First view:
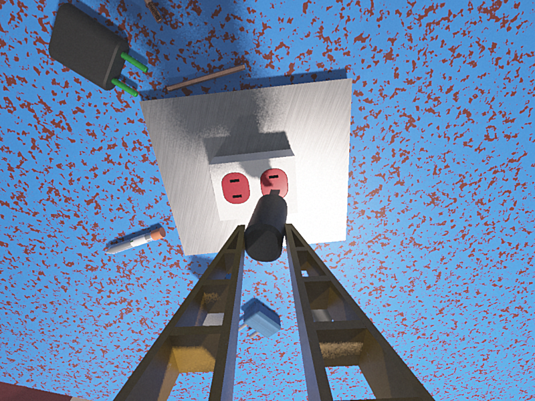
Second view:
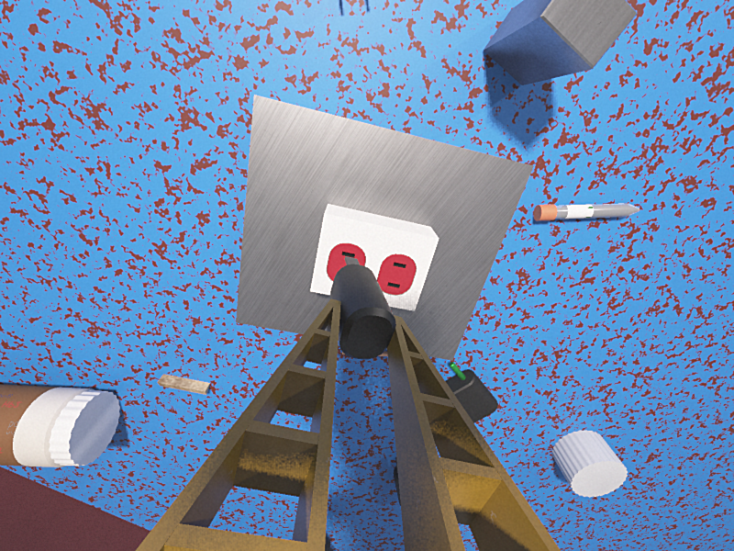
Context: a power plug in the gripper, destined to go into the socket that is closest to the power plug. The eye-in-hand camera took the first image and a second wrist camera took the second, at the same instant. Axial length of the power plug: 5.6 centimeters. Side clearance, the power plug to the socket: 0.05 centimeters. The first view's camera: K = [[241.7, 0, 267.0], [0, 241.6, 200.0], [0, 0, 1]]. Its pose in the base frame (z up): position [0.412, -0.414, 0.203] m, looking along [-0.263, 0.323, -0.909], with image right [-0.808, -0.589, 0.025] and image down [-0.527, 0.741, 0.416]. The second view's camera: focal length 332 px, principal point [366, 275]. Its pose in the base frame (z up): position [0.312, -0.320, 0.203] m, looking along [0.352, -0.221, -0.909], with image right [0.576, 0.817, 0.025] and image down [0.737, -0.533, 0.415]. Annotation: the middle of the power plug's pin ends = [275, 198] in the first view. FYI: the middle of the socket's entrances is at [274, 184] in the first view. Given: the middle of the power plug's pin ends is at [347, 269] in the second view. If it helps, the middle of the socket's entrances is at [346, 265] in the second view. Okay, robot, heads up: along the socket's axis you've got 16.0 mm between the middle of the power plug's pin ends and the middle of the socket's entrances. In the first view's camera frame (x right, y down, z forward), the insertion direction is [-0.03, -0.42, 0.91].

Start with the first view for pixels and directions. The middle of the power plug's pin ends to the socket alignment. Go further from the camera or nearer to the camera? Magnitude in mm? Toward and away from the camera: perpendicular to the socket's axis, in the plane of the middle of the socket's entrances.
nearer, 4.2 mm

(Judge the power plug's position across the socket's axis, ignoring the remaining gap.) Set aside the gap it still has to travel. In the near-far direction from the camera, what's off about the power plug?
It's too far from the camera.

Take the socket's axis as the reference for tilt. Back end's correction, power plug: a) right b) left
a

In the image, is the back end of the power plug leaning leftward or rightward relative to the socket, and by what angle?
Leftward, 10°

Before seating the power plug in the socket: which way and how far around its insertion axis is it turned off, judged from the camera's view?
clockwise 4°
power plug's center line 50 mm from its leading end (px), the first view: [264, 238]
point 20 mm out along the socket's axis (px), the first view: [275, 195]
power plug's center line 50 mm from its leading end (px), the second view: [365, 327]
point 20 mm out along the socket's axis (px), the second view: [344, 280]
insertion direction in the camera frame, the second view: [-0.03, -0.42, 0.91]
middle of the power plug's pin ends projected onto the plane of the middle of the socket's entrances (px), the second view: [348, 258]
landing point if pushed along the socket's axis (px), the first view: [274, 190]

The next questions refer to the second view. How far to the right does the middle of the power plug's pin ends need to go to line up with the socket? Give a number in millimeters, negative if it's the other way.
-0.8

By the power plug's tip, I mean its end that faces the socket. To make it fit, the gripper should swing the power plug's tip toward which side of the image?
Right

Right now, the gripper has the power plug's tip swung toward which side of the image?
Left
